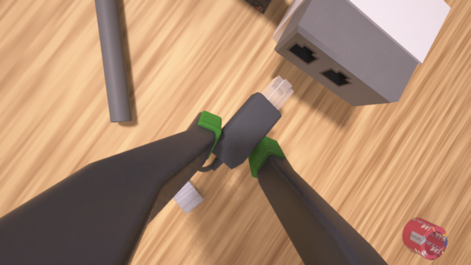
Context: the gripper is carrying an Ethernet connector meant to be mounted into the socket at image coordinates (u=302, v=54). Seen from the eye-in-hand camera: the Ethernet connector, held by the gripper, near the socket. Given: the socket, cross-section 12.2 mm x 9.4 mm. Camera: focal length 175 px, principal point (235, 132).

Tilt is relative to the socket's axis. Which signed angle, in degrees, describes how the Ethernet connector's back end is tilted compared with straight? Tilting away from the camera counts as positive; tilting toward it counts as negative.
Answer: -8°

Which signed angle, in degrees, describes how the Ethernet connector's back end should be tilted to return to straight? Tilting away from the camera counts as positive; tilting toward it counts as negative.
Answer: +8°

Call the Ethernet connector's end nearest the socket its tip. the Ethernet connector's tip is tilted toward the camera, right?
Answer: no

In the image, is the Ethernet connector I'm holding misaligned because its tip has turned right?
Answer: Yes

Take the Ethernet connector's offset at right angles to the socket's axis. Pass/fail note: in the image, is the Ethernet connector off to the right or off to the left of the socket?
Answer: Off to the left

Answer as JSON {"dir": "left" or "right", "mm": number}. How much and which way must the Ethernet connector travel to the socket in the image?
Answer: {"dir": "right", "mm": 0.8}

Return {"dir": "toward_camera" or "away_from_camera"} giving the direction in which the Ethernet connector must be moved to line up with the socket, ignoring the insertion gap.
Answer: {"dir": "toward_camera"}

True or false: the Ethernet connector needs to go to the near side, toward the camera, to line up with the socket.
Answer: True
